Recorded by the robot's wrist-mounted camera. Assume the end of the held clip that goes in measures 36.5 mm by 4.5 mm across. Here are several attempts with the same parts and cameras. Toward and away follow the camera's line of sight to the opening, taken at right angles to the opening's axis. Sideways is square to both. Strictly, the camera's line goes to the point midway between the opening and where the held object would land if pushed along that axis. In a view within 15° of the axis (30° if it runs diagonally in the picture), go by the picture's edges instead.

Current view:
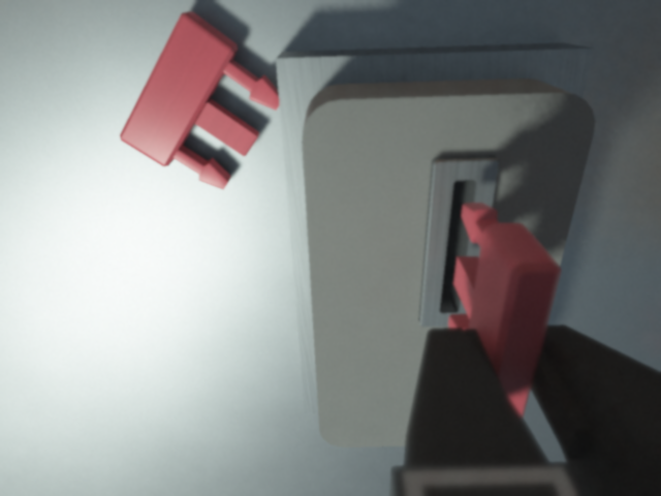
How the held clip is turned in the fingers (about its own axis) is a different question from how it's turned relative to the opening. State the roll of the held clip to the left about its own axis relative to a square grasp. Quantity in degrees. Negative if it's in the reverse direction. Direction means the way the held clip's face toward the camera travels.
0
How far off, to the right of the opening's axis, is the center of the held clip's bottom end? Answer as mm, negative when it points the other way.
0
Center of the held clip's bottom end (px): (464, 269)
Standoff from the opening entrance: 8 mm

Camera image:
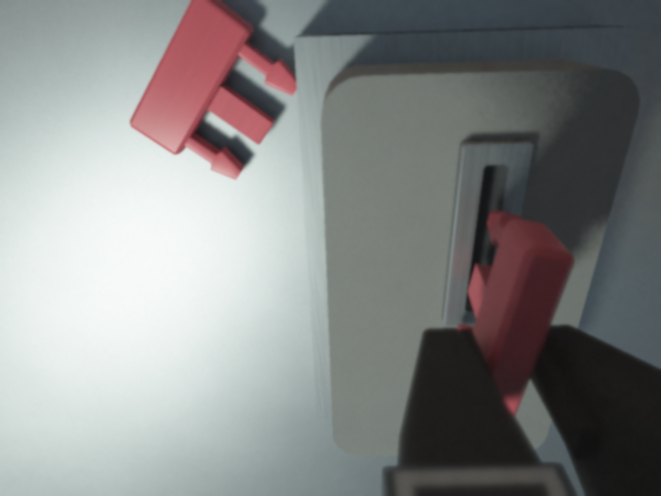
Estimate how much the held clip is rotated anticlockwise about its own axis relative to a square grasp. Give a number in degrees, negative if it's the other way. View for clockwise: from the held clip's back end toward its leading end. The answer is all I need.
-10
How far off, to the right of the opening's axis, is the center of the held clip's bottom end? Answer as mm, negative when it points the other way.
-4
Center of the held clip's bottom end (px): (481, 278)
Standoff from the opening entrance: 2 mm

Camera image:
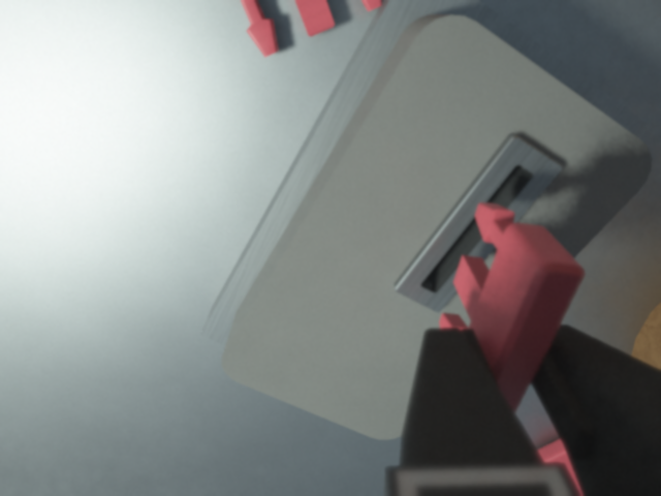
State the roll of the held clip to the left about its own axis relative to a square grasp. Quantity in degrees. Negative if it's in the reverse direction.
-10
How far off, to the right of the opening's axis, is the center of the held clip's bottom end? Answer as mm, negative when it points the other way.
-5
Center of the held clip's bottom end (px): (466, 268)
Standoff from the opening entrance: 8 mm

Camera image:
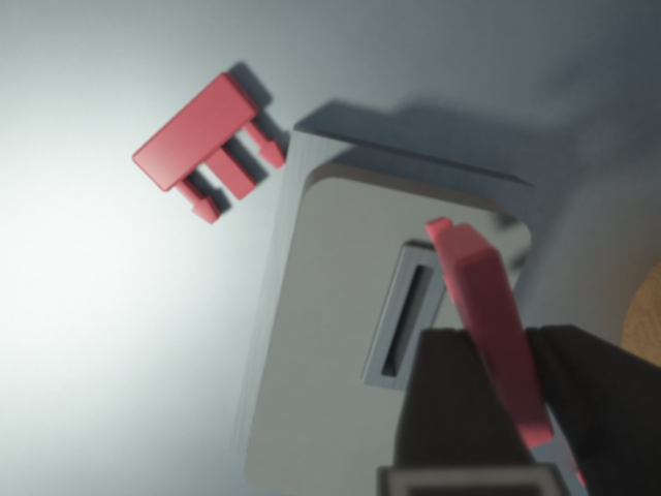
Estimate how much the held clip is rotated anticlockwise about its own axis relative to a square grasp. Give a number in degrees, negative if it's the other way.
21
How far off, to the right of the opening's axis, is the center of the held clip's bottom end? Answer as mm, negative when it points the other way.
16
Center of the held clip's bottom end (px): (455, 281)
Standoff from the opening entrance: 17 mm

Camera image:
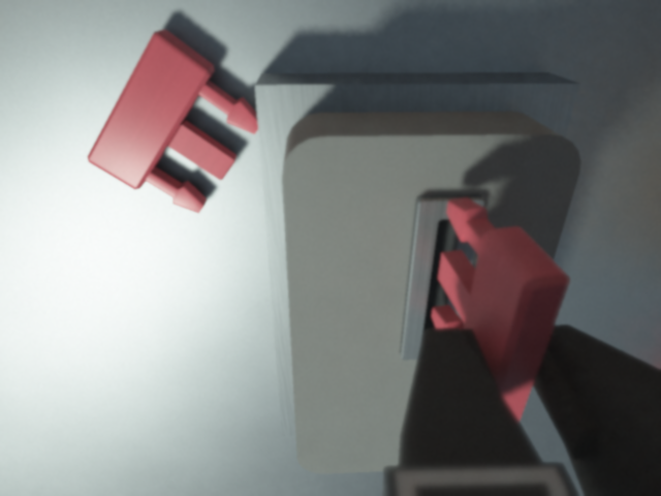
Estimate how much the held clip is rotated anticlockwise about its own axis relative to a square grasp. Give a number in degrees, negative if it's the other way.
0
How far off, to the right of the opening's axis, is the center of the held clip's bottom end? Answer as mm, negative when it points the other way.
4
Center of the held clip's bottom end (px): (448, 263)
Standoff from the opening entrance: 2 mm

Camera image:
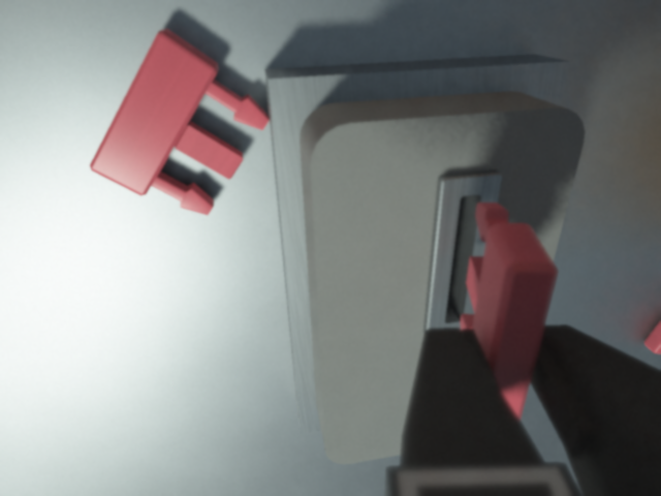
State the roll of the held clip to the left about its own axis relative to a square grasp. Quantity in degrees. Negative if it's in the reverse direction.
0
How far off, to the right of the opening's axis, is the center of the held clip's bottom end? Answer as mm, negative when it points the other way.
2
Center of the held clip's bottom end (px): (478, 269)
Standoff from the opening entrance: 8 mm

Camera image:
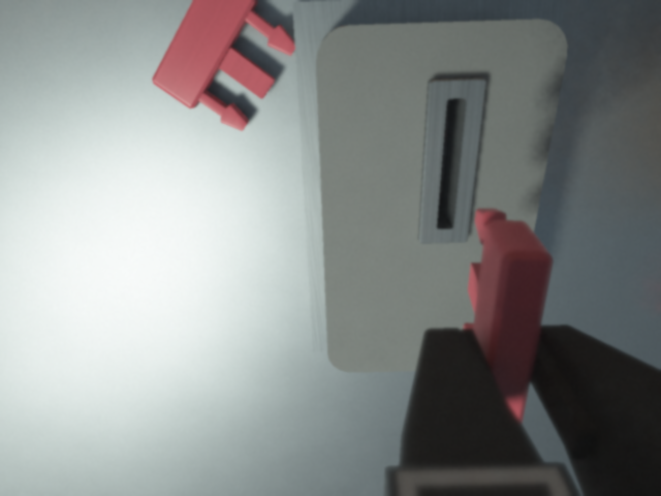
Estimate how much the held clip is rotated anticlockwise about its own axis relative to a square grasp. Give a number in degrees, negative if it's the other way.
0
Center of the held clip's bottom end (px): (479, 275)
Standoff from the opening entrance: 31 mm

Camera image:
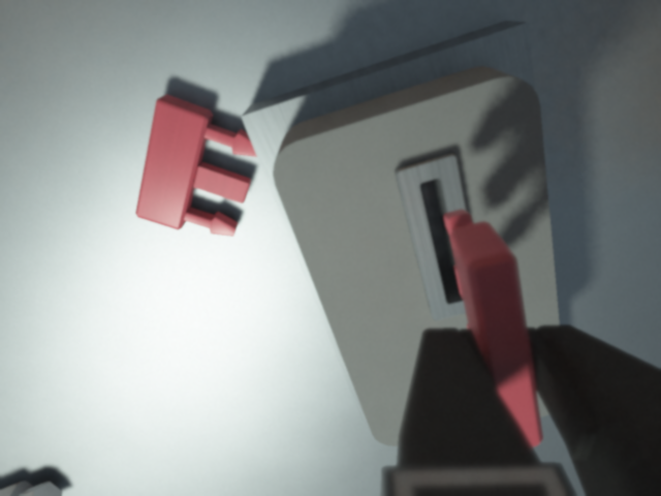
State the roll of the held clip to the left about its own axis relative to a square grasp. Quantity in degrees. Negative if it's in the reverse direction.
15
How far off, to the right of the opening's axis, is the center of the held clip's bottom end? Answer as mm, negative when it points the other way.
2
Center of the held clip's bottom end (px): (466, 275)
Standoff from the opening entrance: 14 mm
